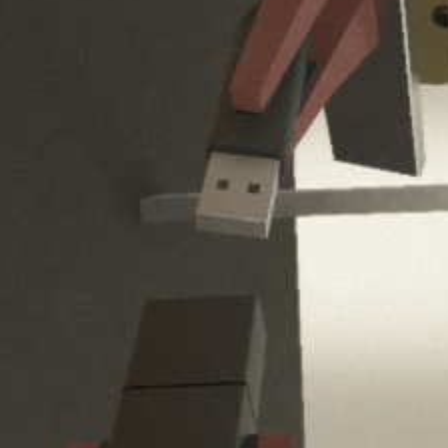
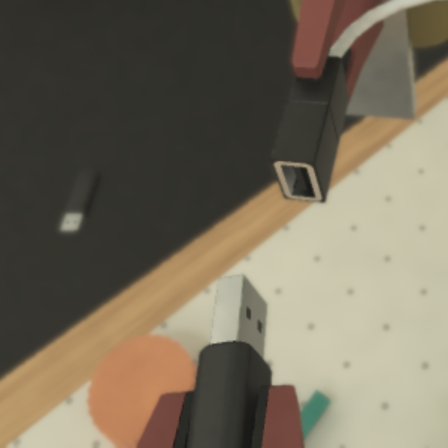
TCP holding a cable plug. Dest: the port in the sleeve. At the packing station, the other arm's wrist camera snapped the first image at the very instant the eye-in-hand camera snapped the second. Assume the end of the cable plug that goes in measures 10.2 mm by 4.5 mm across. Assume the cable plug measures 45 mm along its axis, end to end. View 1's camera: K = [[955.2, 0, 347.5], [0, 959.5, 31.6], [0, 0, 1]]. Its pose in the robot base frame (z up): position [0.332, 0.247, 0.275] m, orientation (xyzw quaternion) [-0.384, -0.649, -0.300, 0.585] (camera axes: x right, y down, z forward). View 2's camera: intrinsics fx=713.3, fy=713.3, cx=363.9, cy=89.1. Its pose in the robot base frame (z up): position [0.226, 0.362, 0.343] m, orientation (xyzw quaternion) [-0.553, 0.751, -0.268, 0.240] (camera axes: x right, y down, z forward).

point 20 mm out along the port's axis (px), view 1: (226,207)
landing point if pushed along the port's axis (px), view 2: (275,179)
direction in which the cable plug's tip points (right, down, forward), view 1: [-0.10, 0.70, -0.71]
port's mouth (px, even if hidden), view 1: (206,320)
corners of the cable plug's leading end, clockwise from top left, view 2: (217,277), (244,272), (268,303), (243,307)
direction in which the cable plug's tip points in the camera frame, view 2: [-0.03, -0.71, 0.70]
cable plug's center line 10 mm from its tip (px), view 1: (244,170)
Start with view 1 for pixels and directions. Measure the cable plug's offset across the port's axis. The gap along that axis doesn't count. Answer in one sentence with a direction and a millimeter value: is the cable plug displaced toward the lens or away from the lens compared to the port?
It is displaced 4.2 mm away from the lens.
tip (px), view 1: (231,226)
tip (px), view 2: (243,290)
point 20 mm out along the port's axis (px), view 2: (270,289)
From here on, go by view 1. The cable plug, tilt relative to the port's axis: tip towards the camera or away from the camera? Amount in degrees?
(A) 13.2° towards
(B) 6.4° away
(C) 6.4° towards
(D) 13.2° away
D
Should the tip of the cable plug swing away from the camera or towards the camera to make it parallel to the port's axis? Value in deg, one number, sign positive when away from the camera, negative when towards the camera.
-13.2
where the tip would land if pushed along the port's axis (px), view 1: (211,344)
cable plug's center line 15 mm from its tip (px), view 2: (234,384)
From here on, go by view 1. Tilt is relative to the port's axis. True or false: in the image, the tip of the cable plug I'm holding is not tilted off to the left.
False
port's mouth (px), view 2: (298,181)
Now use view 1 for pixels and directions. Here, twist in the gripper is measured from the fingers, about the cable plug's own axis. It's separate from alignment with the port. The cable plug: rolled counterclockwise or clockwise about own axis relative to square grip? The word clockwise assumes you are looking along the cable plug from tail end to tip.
counterclockwise
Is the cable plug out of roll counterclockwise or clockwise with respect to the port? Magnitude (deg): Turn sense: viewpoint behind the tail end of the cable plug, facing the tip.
10.3° counterclockwise
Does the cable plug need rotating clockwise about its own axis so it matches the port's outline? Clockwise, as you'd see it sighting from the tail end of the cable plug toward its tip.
yes
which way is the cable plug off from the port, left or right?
right
